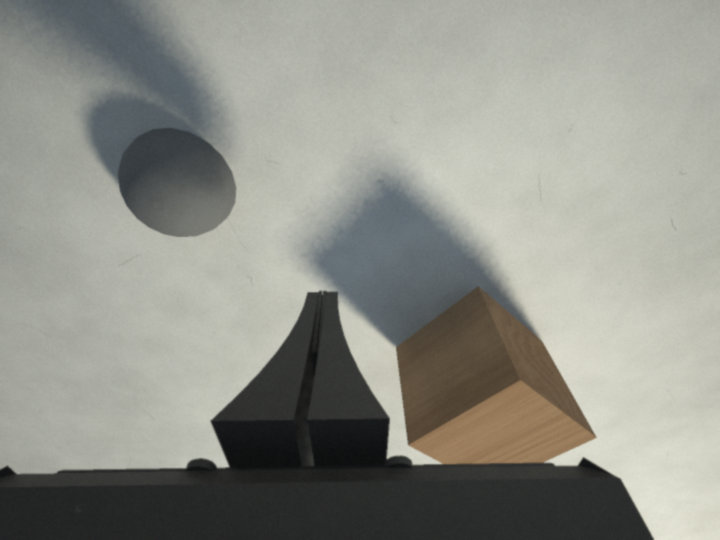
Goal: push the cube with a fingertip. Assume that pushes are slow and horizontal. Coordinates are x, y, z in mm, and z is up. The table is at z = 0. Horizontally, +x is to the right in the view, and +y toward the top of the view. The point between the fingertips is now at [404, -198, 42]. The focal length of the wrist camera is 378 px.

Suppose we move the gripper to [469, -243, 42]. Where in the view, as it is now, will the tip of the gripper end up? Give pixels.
[501, 398]

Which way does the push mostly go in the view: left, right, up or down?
right

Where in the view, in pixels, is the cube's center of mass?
[483, 386]

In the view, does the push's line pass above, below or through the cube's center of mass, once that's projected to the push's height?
Above it

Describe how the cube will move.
It slides, and turns clockwise by about 15° (seen from above).
